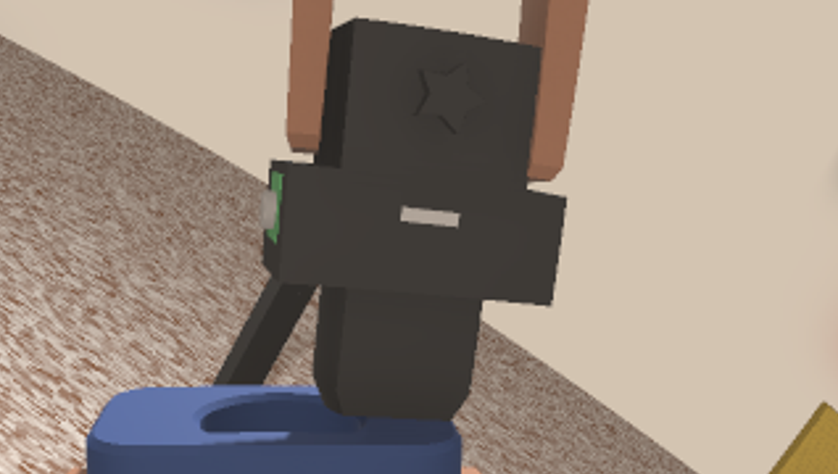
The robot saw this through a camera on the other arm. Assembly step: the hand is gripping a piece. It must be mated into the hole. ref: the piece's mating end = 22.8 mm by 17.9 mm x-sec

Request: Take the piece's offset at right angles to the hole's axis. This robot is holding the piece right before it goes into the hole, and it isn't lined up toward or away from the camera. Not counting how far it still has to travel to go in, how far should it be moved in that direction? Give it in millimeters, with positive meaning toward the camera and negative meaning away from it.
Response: +2 mm

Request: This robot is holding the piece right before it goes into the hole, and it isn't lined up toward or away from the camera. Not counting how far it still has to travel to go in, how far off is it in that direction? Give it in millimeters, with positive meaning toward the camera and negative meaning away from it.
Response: -2 mm

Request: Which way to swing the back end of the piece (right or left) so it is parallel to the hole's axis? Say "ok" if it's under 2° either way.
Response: Left

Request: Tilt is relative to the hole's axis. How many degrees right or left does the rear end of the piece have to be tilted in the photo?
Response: 4.8° left.

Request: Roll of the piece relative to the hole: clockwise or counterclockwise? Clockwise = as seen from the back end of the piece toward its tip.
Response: Counterclockwise

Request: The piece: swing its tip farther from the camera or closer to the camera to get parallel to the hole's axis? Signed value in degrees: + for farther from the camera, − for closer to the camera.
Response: 0.5

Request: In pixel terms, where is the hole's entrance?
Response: (280, 416)

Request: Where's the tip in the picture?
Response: (387, 407)

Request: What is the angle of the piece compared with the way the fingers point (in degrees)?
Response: 4.0

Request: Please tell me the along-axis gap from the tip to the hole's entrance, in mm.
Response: 1

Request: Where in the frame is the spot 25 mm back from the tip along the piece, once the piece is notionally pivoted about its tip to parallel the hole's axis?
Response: (393, 233)

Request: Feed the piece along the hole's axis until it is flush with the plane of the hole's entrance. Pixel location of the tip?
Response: (387, 414)

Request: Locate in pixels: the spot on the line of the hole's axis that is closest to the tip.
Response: (280, 408)

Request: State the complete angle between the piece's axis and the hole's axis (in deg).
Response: 4.9

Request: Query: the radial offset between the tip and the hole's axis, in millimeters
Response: 16
